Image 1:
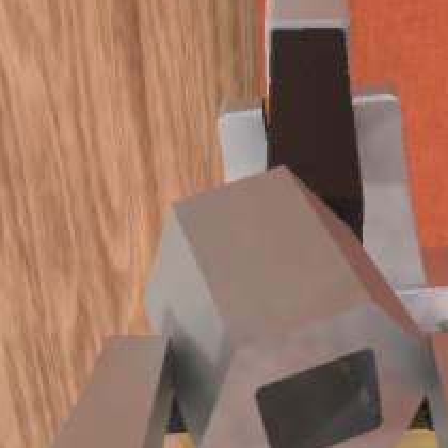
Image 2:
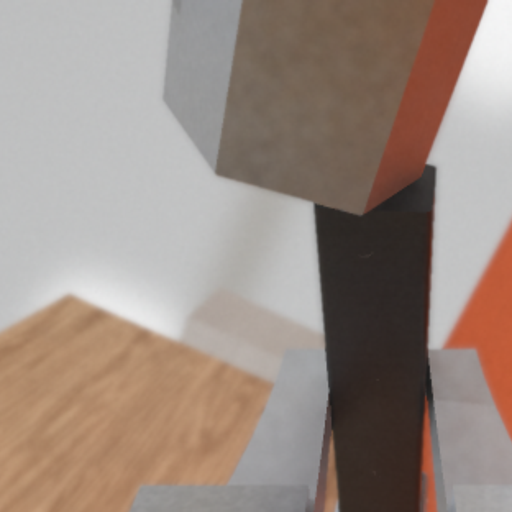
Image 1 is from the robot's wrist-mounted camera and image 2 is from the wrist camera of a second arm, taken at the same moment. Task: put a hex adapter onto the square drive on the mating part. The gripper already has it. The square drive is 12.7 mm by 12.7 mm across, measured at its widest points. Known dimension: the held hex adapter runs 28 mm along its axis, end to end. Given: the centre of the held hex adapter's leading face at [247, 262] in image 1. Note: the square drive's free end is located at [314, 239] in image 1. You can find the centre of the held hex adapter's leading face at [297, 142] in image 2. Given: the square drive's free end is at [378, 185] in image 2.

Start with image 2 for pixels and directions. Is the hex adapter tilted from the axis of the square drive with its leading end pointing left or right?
left
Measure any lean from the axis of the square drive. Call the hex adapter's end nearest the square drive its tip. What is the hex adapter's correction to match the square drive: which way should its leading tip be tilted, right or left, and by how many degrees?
Right, 18 degrees
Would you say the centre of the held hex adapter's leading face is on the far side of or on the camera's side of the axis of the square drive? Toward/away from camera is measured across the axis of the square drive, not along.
far side
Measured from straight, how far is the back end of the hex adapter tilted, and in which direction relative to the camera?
4°, toward the camera
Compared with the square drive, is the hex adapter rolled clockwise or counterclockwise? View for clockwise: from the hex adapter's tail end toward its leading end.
counterclockwise
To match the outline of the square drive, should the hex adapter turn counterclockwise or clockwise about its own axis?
clockwise
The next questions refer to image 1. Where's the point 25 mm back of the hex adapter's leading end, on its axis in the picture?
[314, 393]
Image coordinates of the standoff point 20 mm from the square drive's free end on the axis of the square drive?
[318, 339]
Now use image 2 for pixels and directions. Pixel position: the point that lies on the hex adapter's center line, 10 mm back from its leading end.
[320, 47]
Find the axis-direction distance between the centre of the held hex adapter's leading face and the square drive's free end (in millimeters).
4.6 mm
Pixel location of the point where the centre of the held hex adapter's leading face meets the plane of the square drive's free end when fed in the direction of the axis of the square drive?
[301, 183]
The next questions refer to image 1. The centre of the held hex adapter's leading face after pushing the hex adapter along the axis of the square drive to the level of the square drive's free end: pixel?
[248, 242]
